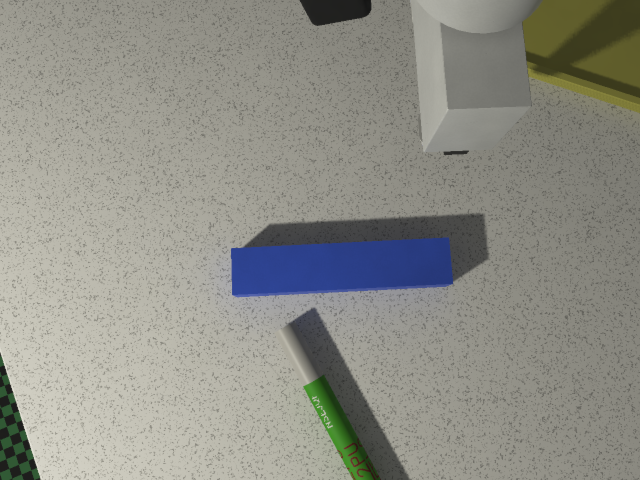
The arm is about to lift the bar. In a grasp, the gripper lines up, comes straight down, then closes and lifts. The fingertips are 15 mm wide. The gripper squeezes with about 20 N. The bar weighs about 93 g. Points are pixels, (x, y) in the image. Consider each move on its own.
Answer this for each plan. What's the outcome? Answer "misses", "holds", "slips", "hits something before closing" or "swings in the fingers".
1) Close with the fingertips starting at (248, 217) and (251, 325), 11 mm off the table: holds
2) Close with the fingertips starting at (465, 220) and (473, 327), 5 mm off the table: misses
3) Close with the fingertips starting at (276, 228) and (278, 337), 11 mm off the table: hits something before closing
